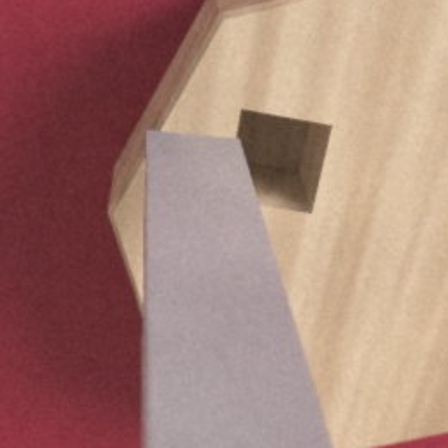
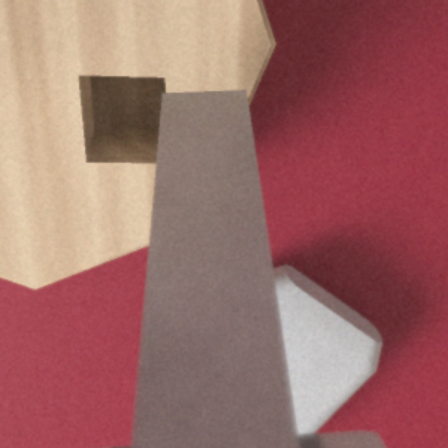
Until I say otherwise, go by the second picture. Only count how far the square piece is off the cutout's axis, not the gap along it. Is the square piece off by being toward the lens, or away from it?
Toward the lens, 1.8 mm.
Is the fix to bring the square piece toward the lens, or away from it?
Away from the lens, 1.8 mm.
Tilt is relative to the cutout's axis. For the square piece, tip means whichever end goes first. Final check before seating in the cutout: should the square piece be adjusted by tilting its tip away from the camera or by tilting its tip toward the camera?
It should be adjusted by tilting its tip 3° away from the camera.
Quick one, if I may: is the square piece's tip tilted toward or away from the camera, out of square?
Toward
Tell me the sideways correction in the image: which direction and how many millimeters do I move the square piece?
Left, 12.6 mm
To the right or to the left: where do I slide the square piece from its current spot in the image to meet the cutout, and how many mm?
To the left, 12.6 mm
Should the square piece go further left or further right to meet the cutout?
left
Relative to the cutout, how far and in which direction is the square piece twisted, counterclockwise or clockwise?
It's twisted 4° counterclockwise.
